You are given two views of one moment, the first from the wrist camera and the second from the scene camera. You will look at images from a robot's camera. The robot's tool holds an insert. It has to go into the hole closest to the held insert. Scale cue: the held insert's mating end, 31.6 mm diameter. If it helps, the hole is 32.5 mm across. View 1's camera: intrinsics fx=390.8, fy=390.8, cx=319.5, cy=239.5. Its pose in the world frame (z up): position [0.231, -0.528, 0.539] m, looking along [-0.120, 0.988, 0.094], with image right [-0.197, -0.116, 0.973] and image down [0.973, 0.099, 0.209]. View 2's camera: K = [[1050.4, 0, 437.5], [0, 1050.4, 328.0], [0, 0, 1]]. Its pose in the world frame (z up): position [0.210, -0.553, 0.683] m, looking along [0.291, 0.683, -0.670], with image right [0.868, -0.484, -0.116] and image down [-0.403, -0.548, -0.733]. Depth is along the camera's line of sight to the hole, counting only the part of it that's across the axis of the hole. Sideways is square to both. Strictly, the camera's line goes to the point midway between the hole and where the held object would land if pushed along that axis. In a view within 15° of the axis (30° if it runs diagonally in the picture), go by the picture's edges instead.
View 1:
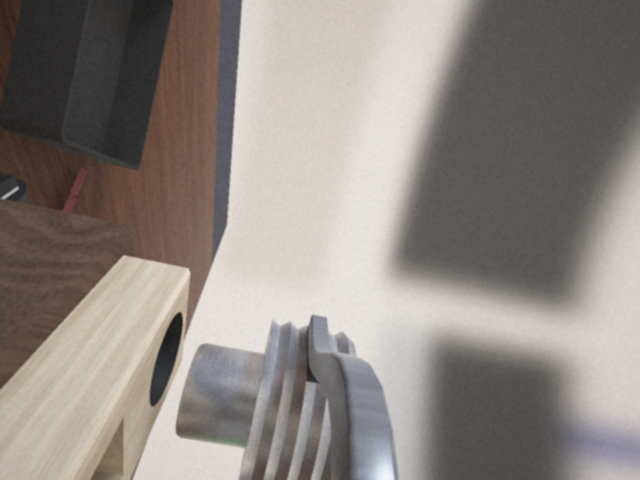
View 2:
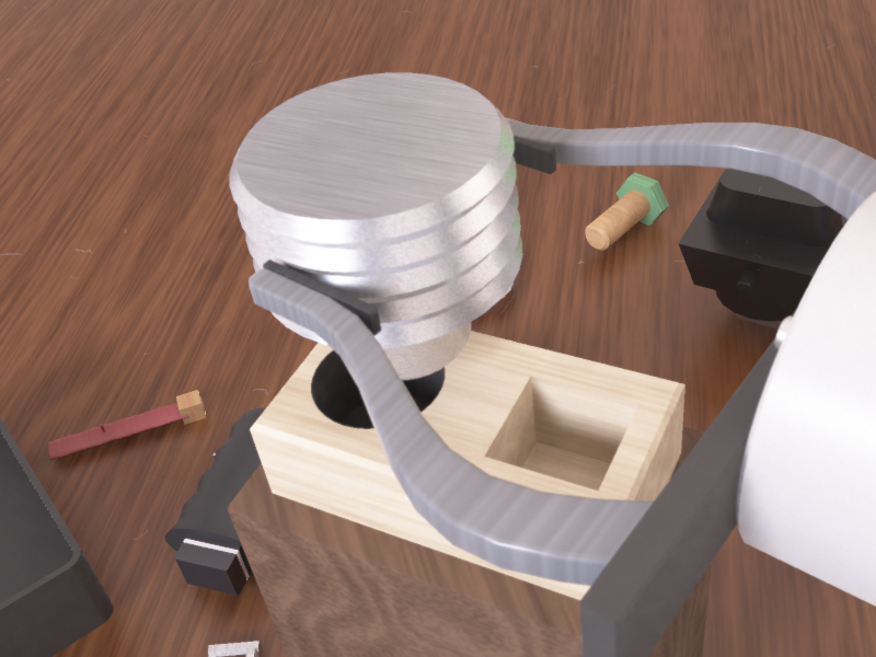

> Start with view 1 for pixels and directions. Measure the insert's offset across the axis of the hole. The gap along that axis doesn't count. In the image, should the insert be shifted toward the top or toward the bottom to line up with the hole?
Toward the top

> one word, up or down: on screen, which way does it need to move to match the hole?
up
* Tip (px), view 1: (190, 387)
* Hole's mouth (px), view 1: (167, 357)
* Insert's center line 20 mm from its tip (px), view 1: (246, 397)
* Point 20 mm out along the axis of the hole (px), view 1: (224, 367)
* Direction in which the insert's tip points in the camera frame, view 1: [-0.97, -0.21, -0.09]
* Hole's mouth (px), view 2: (377, 378)
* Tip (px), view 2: (404, 334)
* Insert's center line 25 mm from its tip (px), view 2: (389, 251)
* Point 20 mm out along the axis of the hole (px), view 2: (364, 316)
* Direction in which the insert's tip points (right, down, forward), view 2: [0.12, 0.73, 0.67]
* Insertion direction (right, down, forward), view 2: [0.12, 0.73, 0.67]
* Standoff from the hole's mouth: 10.1 mm
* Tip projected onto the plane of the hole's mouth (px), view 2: (410, 365)
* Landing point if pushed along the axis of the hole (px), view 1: (161, 382)
